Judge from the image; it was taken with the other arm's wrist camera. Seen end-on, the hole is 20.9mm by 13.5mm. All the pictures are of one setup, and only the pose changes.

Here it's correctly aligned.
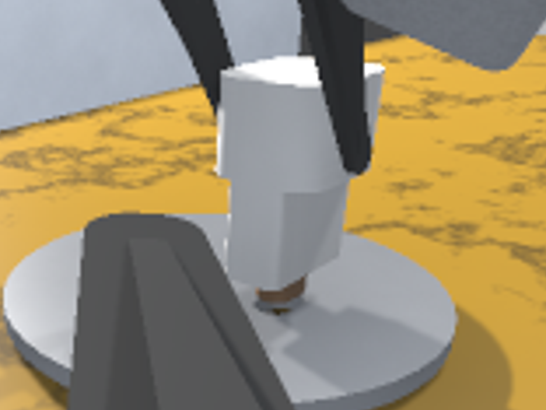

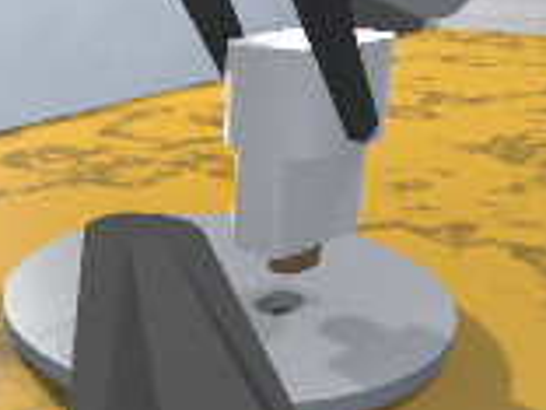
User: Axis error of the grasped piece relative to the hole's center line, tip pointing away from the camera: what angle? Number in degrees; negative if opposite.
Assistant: -0.1
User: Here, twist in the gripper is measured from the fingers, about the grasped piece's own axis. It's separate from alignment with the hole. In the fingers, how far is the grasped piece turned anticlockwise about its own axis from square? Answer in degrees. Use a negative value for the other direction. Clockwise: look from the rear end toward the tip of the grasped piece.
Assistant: 0.0
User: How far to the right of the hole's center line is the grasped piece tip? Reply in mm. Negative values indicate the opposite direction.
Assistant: 3.3
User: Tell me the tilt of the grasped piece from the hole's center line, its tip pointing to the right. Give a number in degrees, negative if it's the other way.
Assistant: 1.6
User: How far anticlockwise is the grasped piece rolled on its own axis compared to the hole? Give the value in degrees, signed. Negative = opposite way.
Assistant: -8.8
